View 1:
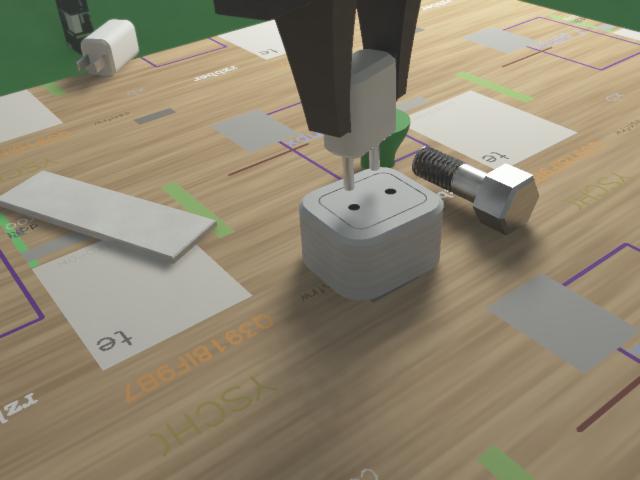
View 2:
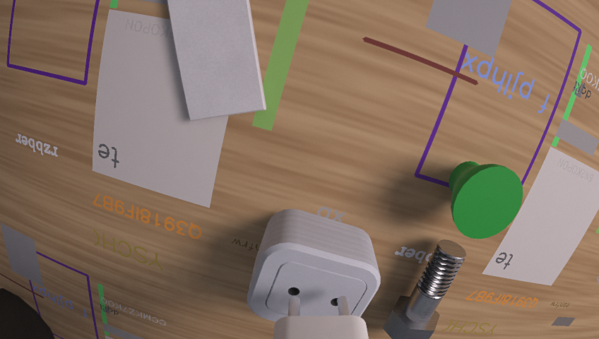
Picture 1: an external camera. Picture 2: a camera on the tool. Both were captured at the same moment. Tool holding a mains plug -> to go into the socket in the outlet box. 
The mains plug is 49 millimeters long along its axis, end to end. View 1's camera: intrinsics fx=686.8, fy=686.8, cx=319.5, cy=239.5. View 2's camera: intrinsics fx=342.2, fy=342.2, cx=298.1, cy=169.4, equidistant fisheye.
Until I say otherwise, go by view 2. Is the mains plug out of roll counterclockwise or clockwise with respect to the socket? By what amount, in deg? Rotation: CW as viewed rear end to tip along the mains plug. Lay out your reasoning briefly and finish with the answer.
Across its tip, its midline runs from (289, 299) to (347, 298)
Matched to the socket, that would run from (290, 292) to (345, 305)
So it's rolled about 19° counterclockwise
Answer: Counterclockwise, 19 degrees
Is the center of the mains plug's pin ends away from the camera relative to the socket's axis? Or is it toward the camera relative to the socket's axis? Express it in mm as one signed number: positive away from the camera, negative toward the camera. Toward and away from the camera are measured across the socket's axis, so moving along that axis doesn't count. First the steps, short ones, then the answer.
View 2: tip at (318, 299), socket at (315, 297)
View 1: tip at (362, 178), socket at (372, 199)
Let g be the gap along the axis, d the offset away from view 2's camera, and s the offset to the right in view 2
s ≈ 1.3 mm
In view 2 it looks 1.0 mm out along the axis: 0.69 g + 0.72 d = 1.0
In view 1 it looks 8.4 mm out along the axis: 0.84 g - 0.27 d + 0.46 s = 8.4
Solving: g = 7.4 mm, d = -5.7 mm
Answer: -5.7
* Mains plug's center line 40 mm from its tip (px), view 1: (358, 85)
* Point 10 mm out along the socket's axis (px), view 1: (372, 178)
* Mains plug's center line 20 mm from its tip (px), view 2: (320, 336)
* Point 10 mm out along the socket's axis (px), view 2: (315, 313)
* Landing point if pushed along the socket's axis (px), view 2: (318, 287)
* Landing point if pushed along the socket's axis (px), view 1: (362, 194)
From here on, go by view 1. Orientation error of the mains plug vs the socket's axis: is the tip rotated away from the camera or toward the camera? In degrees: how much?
Toward, 2 degrees
